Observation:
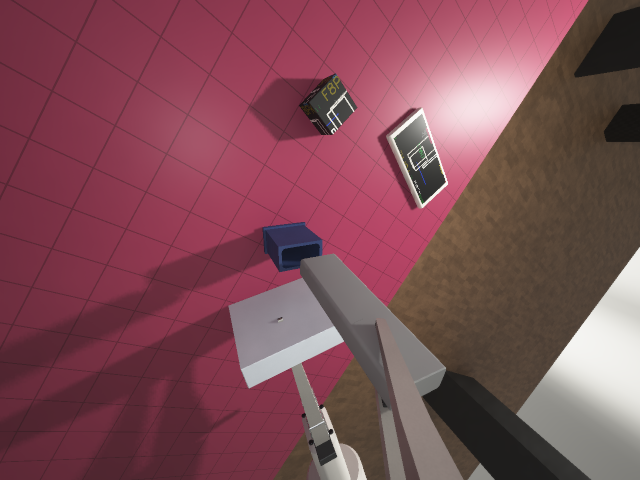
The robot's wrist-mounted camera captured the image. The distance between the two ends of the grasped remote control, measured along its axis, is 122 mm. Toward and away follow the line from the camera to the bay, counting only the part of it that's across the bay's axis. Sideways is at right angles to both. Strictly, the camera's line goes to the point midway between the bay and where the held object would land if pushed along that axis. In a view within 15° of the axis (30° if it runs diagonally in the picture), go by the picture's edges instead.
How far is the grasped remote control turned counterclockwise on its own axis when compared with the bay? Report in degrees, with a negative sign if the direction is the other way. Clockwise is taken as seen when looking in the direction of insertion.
-1
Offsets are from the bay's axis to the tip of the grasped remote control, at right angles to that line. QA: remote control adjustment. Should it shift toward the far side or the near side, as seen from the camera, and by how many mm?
Near side, 10.0 mm
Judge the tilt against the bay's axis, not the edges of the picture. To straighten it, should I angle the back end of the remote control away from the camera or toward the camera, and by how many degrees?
Toward the camera, 5 degrees
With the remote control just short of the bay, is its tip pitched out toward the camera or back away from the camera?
Out toward the camera
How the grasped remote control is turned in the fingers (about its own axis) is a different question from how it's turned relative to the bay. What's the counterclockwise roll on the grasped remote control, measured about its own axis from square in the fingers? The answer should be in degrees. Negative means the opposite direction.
0
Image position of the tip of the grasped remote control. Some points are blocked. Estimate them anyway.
[317, 263]
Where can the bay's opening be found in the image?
[301, 255]
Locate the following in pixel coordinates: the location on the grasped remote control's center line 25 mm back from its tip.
[330, 279]
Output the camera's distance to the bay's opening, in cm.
22.9 cm
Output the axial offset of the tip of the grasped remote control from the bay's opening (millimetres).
12.6 mm
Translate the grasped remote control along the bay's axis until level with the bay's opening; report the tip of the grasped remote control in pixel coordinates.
[312, 258]
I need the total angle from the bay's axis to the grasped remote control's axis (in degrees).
6°
